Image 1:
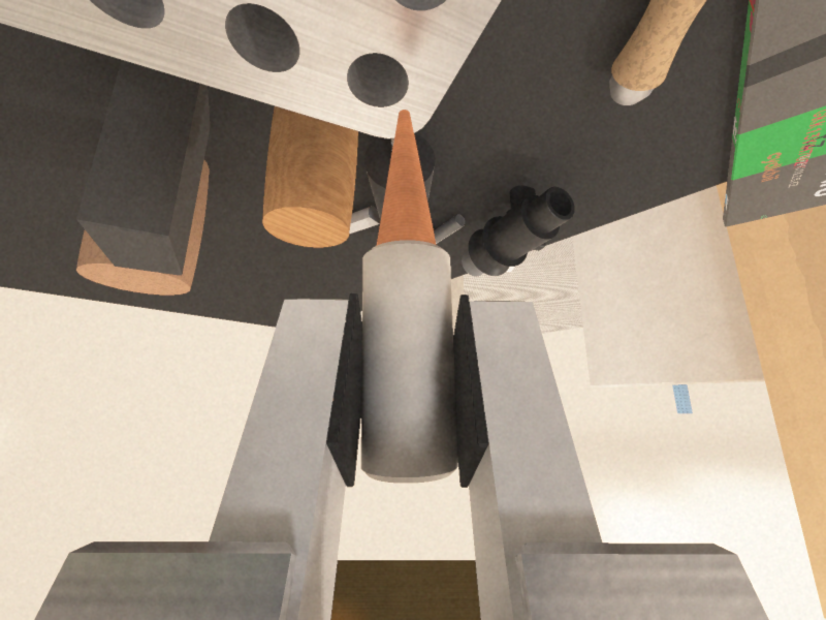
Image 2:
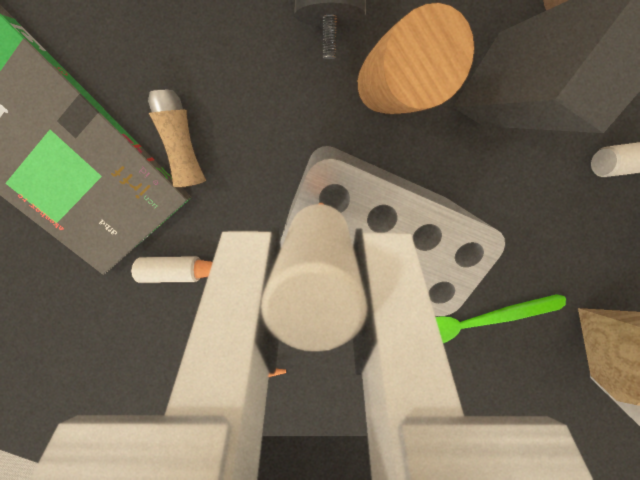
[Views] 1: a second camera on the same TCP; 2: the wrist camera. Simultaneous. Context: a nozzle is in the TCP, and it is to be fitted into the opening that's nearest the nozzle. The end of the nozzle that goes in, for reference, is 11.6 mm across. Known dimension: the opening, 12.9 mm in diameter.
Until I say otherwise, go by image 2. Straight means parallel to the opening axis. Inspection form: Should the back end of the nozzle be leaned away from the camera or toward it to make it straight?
The back end should be leaned 4° away from the camera.
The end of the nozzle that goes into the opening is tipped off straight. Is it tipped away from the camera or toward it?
away
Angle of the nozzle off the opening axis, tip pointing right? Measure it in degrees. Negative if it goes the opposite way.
1
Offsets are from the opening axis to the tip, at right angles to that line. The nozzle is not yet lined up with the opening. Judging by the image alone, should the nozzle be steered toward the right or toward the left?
Toward the right
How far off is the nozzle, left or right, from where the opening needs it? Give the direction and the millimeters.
6 mm left
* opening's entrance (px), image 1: (378, 82)
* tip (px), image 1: (404, 113)
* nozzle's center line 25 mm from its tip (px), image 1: (406, 229)
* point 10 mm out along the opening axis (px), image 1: (376, 121)
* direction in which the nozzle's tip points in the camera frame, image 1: [-0.02, -0.98, 0.20]
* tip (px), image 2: (320, 205)
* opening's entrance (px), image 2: (334, 199)
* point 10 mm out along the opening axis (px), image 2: (335, 206)
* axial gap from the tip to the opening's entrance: 8 mm
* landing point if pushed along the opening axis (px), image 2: (320, 199)
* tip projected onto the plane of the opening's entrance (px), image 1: (404, 81)
